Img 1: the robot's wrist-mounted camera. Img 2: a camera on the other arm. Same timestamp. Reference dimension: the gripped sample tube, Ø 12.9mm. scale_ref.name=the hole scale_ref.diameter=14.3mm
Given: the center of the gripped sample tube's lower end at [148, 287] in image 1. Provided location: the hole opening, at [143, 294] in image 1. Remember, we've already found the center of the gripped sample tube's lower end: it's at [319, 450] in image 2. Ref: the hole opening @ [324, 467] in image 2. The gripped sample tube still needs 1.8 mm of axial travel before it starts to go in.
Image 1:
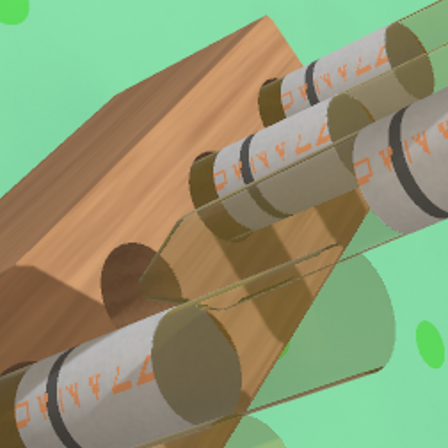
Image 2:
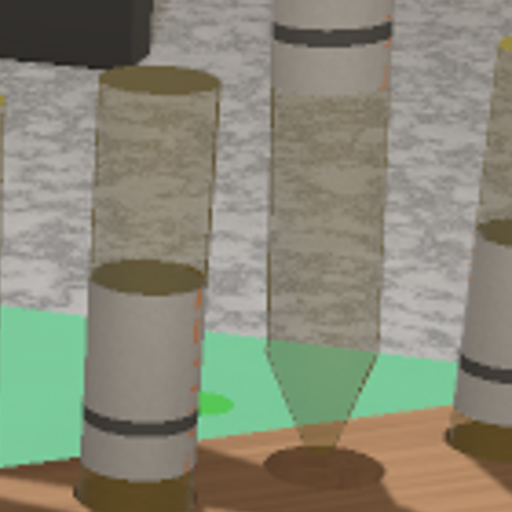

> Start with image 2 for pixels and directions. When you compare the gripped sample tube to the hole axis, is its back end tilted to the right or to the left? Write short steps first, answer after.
Leading end at [319, 450]
30 mm back along its center line: [327, 189]
If it were straight, that would be at [344, 190]
The difference has a component of 17.3 px to the left
At about 9.05 px/mm, that's 17.3 / 9.05 = 1.9 mm
Its back end leans asin(1.9 / 30) = 4° that way, so its leading end points to the right
Answer: left
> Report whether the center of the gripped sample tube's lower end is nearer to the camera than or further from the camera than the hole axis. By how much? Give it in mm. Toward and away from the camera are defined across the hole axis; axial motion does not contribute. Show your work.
Image 2: leading end at [319, 450], hole at [324, 467]
Image 1: leading end at [148, 287], hole at [143, 294]
Let g be the gap along the axis, d the offset away from image 2's camera, and s the offset to the right in image 2
s ≈ -0.8 mm
In image 2 it looks 1.9 mm out along the axis: 0.94 g + 0.35 d = 1.9
In image 1 it looks -0.6 mm across the axis (down is positive): -0.98 d + 0.2 s = -0.6
Solving: g = 1.9 mm, d = 0.4 mm
Answer: further, 0.4 mm
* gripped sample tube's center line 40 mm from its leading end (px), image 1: [382, 182]
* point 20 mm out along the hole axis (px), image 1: [258, 247]
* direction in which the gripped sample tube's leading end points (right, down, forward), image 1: [-0.78, 0.35, 0.52]
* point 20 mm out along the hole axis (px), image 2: [341, 298]
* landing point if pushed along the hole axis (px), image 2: [317, 465]
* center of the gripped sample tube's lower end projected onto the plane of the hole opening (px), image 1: [138, 292]
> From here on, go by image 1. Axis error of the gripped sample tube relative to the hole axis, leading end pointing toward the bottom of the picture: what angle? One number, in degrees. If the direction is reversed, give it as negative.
+1
